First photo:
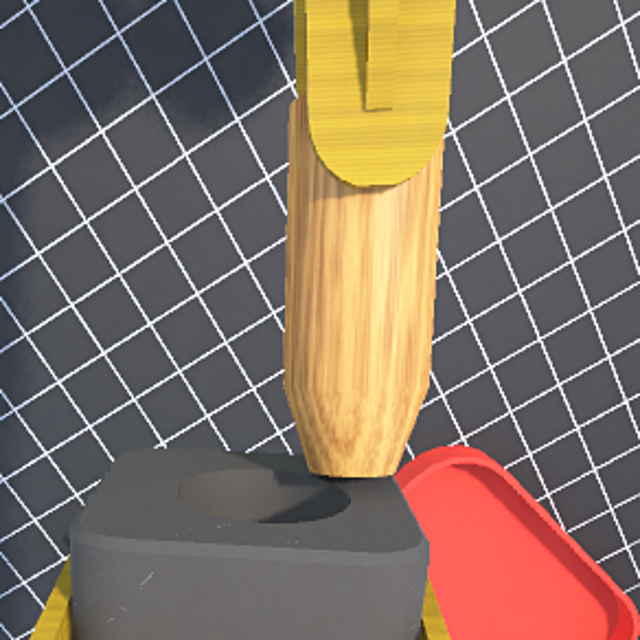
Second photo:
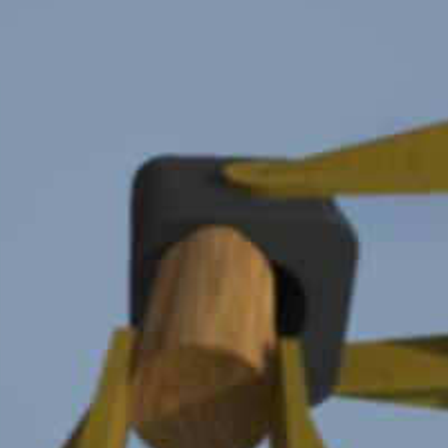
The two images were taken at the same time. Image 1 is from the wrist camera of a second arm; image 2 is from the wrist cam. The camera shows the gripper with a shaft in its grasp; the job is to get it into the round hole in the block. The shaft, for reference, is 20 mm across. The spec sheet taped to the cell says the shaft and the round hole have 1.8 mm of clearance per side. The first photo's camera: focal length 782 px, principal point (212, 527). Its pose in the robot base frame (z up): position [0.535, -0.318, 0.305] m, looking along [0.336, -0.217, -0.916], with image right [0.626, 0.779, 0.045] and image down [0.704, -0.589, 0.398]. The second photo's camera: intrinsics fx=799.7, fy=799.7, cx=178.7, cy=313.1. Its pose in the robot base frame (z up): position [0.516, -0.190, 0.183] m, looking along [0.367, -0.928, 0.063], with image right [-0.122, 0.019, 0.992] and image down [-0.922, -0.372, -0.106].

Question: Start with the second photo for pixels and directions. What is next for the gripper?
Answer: Tilt the shaft's back end 8.8 deg right, pivoting on its leading end. Shift the shaft 3 mm right and 14 mm farther from the camera. Then guide it straight in.
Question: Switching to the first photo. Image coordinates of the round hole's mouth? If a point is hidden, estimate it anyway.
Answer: (263, 493)
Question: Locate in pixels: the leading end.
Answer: (351, 471)
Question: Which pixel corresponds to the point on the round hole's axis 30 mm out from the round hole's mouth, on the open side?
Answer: (277, 260)
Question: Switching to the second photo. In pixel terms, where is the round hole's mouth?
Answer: (247, 312)
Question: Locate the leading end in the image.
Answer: (217, 256)
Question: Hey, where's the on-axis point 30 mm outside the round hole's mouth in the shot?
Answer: (272, 397)
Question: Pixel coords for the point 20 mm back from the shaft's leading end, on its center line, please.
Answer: (211, 308)
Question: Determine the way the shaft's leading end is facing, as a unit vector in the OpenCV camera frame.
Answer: [0.09, -0.49, 0.87]
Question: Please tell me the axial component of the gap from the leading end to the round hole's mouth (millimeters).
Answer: 2
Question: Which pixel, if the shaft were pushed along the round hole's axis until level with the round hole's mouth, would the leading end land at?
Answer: (216, 252)
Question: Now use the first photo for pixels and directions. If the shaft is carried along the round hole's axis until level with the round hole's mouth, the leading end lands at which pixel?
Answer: (350, 483)
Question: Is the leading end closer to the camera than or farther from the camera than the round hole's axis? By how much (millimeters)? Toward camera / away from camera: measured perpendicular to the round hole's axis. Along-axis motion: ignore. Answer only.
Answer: 8 mm farther
